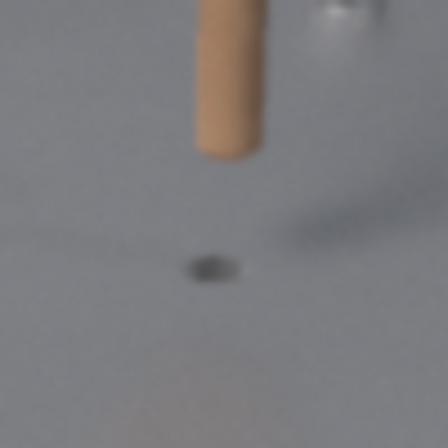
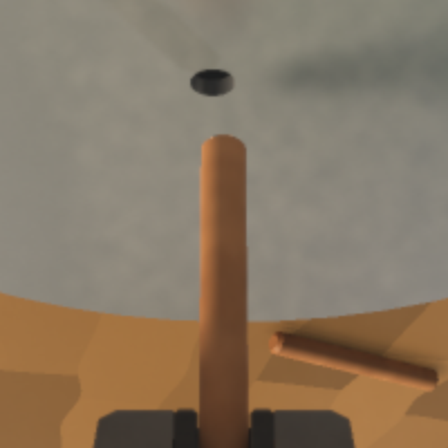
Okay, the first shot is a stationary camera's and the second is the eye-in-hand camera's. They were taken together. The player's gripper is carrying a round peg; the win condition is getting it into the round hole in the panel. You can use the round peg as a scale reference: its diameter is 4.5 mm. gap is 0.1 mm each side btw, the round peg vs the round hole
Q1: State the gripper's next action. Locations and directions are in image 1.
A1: Swing the round peg's rear end 2° right and 3° toward the camera, pivoting on its tip. Shift the round peg 1 mm left and 1 mm toward the camera. Then slide it straight in.
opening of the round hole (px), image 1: (213, 269)
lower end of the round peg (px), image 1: (230, 155)
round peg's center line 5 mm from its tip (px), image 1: (231, 79)
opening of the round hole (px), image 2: (212, 82)
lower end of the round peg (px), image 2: (223, 142)
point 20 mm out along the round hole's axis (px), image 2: (212, 255)
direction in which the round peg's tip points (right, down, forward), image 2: [0.00, -0.90, 0.44]
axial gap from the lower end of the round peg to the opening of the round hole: 8 mm
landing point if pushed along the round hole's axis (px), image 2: (223, 80)
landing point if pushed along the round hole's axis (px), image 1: (222, 263)
